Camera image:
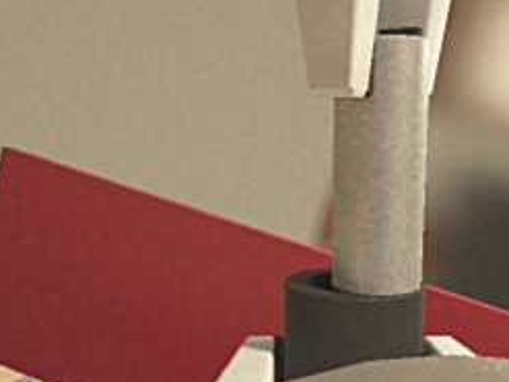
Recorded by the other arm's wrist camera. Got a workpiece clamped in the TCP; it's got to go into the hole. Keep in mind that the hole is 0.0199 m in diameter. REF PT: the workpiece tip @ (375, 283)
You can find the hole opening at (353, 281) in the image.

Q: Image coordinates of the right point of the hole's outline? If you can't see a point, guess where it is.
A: (400, 282)
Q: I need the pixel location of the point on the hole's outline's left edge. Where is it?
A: (306, 279)
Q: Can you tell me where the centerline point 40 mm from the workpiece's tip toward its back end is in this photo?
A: (381, 83)
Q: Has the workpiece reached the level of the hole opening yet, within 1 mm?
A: yes
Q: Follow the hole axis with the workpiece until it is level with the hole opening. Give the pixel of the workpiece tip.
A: (375, 284)
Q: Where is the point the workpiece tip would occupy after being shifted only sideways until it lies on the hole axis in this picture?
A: (353, 280)
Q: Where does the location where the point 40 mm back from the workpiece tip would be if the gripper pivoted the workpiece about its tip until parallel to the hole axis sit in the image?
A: (381, 83)
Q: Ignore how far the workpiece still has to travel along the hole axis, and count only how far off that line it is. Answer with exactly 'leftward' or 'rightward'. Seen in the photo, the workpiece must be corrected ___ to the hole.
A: leftward
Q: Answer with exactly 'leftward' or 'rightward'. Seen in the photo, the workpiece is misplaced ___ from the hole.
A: rightward
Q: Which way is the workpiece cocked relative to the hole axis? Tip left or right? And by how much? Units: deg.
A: 0°
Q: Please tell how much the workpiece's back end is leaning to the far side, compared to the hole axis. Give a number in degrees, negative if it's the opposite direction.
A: 0
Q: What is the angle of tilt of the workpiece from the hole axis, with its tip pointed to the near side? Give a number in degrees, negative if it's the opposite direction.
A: 0
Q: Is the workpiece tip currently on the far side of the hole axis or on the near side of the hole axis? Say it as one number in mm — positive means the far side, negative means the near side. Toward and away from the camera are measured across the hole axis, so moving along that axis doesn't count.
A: -2.5
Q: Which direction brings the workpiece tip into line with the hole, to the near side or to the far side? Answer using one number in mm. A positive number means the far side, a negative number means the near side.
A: 2.5
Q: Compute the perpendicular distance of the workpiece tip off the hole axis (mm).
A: 5.3 mm
